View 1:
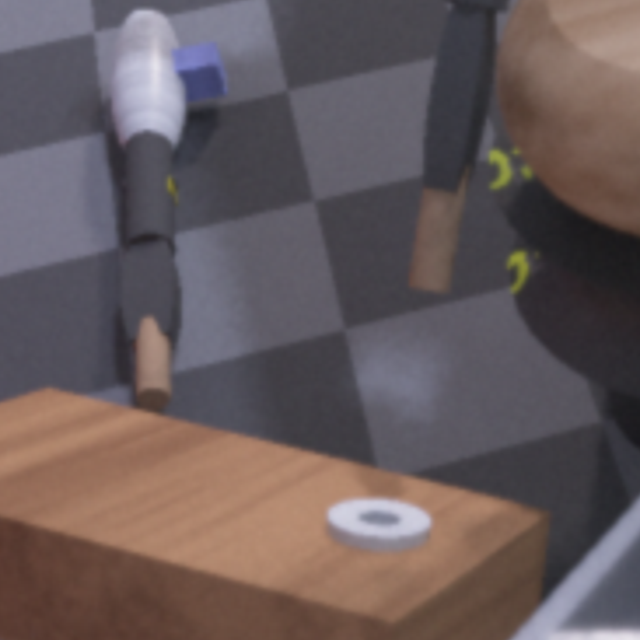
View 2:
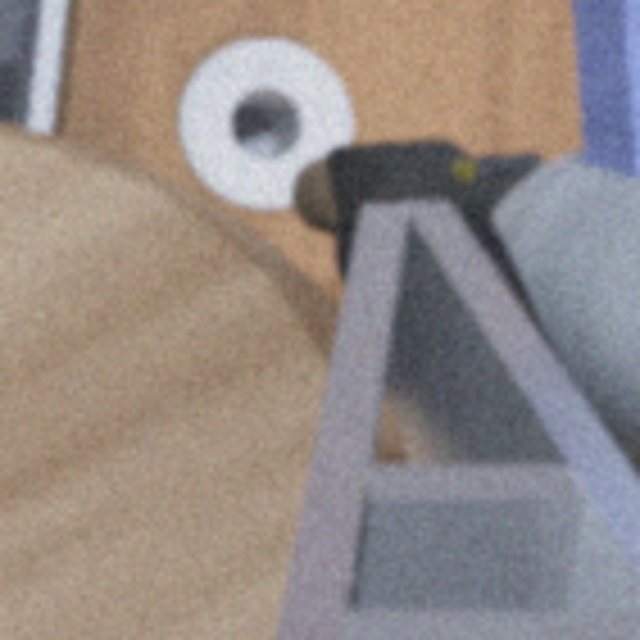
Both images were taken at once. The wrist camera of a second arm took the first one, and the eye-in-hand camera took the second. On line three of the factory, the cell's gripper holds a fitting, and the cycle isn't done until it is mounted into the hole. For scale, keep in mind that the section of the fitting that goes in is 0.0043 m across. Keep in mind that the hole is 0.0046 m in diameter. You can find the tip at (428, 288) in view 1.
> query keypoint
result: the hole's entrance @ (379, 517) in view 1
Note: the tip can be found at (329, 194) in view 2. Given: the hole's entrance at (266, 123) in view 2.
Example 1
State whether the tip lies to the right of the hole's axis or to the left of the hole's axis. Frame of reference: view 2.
left

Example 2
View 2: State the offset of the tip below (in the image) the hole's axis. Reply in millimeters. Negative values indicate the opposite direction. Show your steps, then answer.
Tip at (329, 194), hole at (266, 123)
Gap along the axis ≈ 23.7 mm
Pushed straight in, it lands at (260, 230)
Its miss has a component of 107.5 px toward the bottom of the picture
Scale that way ≈ 15.88 px/mm
Offset = 107.5 / 15.88 = 6.8 mm
Answer: +6.8

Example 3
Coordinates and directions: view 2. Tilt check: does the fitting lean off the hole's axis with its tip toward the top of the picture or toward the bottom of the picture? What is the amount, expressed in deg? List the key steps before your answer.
Tip at (329, 194)
50 mm back along its center line: (552, 264)
If it were straight, that would be at (571, 66)
The difference has a component of 196.4 px toward the bottom of the picture
At about 26.41 px/mm, that's 196.4 / 26.41 = 7.4 mm
Its tail end leans asin(7.4 / 50) = 9° that way, so its tip points toward the top of the picture
Answer: 9° up

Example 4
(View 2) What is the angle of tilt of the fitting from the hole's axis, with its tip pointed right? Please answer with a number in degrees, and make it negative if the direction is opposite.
+1

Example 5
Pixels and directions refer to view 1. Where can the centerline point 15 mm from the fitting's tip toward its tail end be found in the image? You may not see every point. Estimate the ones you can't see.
(451, 147)

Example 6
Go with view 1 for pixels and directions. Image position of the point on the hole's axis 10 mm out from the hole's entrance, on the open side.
(388, 427)

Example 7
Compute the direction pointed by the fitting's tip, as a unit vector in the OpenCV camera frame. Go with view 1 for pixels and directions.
[-0.18, 0.98, 0.10]

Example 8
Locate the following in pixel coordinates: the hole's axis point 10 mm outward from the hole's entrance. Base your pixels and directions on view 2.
(293, 103)

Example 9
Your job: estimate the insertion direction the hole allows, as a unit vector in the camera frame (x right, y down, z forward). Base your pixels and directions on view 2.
[0.03, 0.16, 0.99]

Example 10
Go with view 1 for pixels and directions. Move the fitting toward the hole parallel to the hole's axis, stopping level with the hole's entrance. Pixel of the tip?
(407, 499)
